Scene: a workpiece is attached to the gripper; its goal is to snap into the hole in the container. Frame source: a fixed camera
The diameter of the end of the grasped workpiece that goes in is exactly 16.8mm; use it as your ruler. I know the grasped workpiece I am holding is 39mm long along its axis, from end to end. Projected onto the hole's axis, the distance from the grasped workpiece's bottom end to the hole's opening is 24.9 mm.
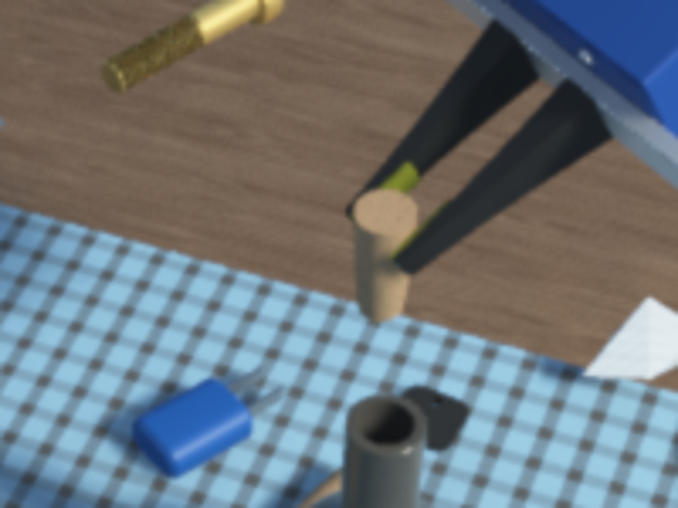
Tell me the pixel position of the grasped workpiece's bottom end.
(380, 304)

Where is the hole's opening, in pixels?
(385, 423)

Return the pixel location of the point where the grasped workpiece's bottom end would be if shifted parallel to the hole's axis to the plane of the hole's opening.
(375, 360)

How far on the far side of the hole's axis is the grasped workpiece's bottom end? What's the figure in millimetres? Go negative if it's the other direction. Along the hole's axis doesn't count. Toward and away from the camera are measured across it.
24.9

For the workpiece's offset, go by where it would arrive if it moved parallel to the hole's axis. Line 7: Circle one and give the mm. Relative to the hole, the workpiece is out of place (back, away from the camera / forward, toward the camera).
Back, away from the camera, 24.9 mm
